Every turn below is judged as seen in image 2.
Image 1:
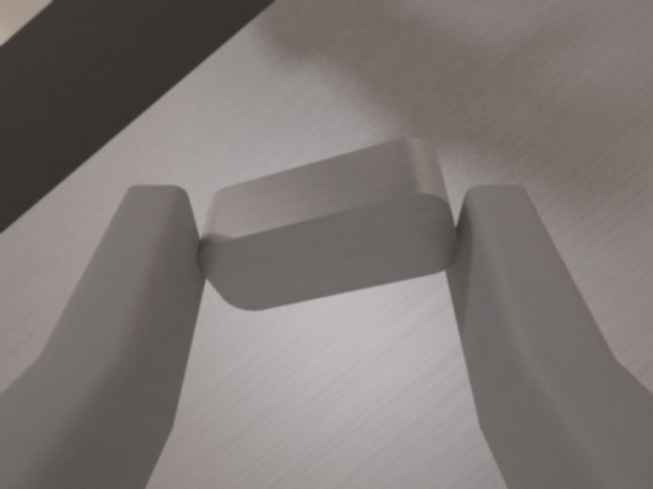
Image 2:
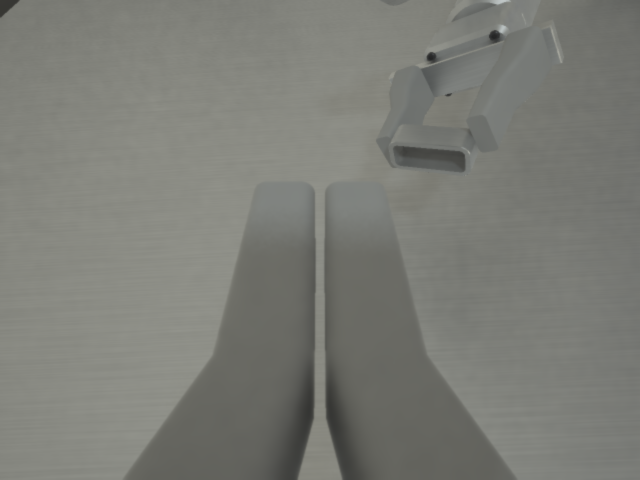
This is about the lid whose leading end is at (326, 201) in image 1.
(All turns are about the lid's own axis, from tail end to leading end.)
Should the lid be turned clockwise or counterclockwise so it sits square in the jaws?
Counterclockwise
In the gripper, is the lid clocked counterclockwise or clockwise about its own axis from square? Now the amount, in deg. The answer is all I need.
Clockwise, 19°
